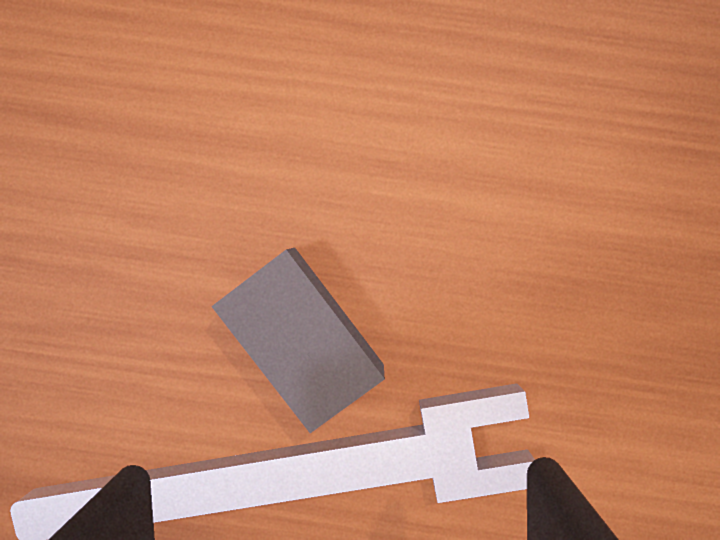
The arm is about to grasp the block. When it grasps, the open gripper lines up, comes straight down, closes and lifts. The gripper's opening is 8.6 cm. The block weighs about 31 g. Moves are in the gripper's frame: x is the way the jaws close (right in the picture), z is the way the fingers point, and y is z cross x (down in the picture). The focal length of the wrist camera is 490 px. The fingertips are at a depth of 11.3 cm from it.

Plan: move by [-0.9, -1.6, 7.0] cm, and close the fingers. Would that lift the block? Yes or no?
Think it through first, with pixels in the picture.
Open fingertips: [212, 364] and [443, 358]
Their height above the table: 0.6 cm
Way in: clear.
The fingers overlap it by 1.3 cm from their tips.
Width at the pads: 4.6 cm
Once gripped, the pads press on it about 5° from head-on.
Weight: about 31 g
Center of mass: [302, 336], 1.2 cm horizontally from the middle of where it's gripped
The pads can hold that.
Answer: Yes
